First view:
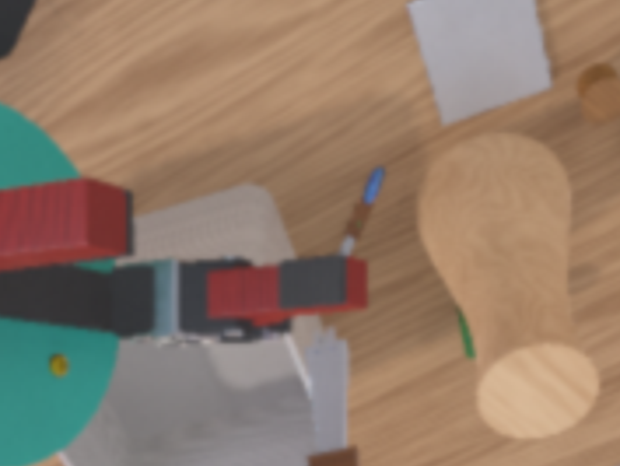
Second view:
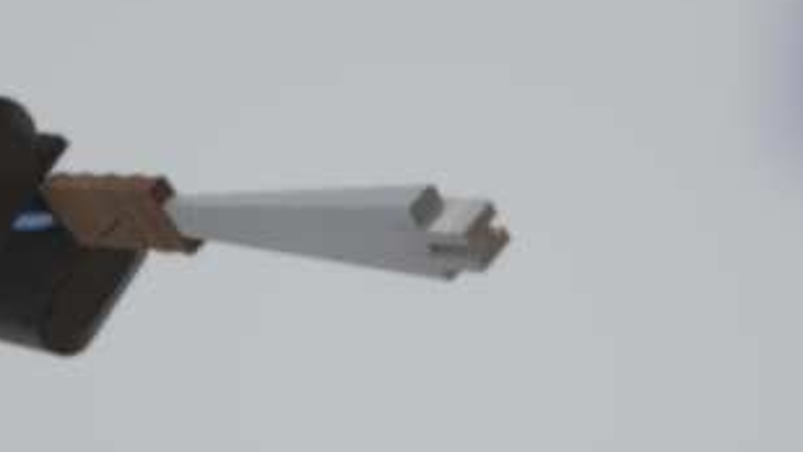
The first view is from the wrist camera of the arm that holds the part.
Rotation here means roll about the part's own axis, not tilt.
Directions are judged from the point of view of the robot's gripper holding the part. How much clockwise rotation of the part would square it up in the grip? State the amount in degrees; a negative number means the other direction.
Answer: 13
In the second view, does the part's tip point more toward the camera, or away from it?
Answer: Toward
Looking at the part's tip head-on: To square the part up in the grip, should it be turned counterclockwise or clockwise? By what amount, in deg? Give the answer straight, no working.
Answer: 13° counterclockwise
